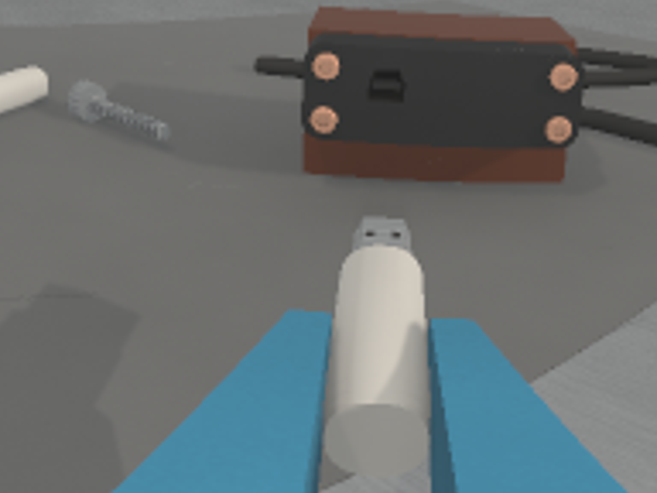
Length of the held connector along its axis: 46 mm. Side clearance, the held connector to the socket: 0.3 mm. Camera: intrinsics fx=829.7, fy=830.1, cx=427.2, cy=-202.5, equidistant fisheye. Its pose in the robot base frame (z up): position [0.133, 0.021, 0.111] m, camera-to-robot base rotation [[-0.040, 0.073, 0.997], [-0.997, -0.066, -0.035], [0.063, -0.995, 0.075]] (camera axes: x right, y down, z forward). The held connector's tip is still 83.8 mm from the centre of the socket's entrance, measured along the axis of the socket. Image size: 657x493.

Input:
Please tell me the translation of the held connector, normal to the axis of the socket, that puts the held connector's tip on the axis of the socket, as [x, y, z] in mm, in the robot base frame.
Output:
[0.0, 0.0, 0.1]

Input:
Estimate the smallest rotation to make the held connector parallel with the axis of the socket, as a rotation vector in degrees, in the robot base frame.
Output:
[0, 0, 0]

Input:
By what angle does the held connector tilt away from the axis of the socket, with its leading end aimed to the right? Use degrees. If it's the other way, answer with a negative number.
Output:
0

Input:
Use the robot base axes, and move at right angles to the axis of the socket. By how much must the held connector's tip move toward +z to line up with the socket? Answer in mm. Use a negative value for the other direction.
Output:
0

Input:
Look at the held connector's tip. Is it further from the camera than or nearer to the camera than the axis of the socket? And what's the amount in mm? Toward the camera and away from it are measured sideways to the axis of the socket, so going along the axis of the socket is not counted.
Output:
0 mm

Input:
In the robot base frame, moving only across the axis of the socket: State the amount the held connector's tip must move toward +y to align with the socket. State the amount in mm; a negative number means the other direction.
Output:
0

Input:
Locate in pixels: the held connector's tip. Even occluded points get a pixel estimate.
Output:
(382, 239)

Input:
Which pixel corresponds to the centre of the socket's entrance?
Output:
(386, 85)

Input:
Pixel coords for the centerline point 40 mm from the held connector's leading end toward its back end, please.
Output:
(377, 403)

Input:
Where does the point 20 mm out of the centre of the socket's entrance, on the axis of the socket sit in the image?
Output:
(386, 110)

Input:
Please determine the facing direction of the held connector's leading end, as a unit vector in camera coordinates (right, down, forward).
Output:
[-0.04, 0.08, 1.00]

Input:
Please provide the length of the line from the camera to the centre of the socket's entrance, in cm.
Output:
20.2 cm

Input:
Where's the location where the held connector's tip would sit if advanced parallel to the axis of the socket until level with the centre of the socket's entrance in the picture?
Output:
(386, 86)
